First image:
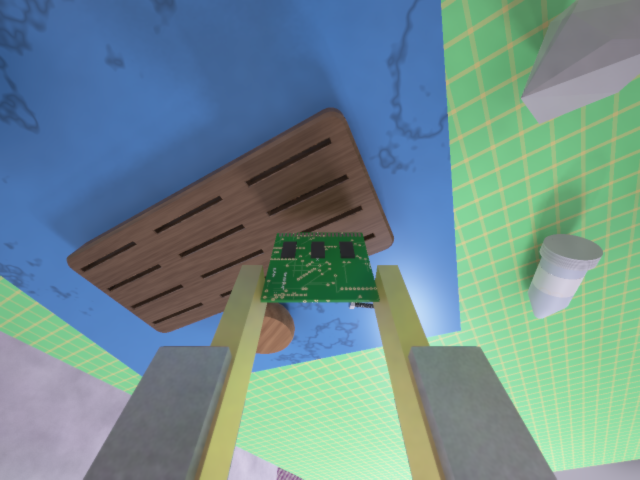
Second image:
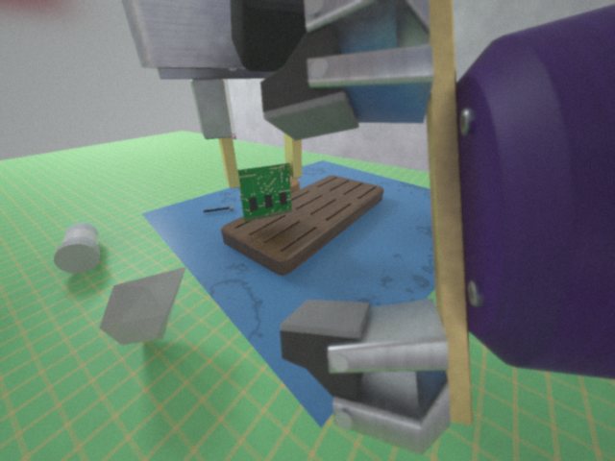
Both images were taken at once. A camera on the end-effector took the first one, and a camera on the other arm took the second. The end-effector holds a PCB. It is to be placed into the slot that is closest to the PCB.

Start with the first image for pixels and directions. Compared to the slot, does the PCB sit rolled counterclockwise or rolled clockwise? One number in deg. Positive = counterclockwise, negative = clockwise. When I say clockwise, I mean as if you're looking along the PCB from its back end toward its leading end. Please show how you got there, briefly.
Across its leading end, its midline runs from (278, 233) to (361, 233)
Matched to the slot, that would run from (283, 249) to (358, 217)
So it's rolled about 27° clockwise
Answer: -27
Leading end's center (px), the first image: (319, 233)
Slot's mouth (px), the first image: (322, 225)
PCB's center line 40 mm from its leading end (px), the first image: (319, 286)
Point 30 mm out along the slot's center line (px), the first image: (323, 258)
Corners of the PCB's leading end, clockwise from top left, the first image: (277, 232), (361, 232), (361, 234), (278, 235)
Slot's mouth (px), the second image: (268, 224)
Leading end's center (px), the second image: (268, 216)
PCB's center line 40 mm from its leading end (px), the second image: (264, 175)
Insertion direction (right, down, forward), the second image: [0.01, 0.85, 0.52]
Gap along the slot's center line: 7.0 mm
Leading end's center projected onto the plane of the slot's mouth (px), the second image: (269, 223)
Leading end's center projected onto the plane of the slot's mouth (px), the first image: (319, 227)
